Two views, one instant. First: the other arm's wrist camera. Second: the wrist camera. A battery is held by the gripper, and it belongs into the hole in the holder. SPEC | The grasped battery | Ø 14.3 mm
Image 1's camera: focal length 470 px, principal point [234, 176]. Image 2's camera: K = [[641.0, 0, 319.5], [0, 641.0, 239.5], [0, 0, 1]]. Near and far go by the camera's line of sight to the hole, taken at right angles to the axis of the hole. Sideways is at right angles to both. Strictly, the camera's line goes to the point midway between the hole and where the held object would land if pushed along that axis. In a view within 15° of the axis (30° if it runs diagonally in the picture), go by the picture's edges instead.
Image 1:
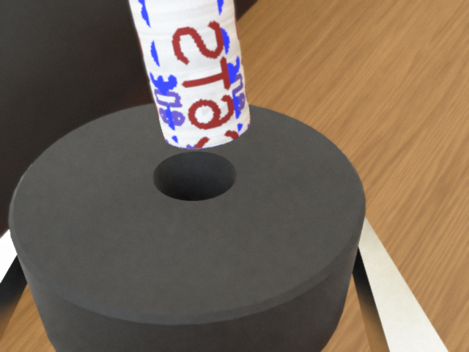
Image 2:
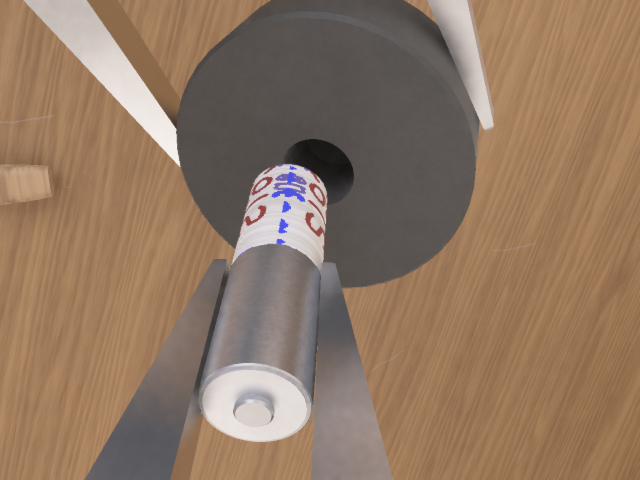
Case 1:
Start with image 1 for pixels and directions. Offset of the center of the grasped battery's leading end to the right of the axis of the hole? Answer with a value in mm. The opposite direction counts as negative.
2.4

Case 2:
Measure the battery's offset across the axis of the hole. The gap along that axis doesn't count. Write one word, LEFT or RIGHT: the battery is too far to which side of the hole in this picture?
RIGHT

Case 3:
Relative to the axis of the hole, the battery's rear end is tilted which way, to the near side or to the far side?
far side

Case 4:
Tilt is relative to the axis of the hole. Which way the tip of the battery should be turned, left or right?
It should be turned to the left.

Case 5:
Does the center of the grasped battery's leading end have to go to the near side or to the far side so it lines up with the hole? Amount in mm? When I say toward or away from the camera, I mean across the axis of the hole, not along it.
far side, 1.6 mm

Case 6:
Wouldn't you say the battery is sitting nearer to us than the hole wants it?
Yes
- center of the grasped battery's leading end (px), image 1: [207, 129]
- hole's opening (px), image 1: [194, 174]
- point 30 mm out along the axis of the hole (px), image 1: [186, 0]
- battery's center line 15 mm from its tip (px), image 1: [189, 37]
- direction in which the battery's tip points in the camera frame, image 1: [0.15, 0.85, 0.51]
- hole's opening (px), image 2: [317, 173]
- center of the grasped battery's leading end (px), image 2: [289, 197]
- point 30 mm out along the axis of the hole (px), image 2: [273, 261]
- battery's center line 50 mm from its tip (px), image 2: [254, 406]
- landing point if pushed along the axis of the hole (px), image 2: [302, 171]
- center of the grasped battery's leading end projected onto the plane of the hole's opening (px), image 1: [208, 179]

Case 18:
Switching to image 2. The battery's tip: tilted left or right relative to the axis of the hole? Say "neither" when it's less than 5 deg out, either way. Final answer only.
left

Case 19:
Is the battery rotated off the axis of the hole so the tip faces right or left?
left
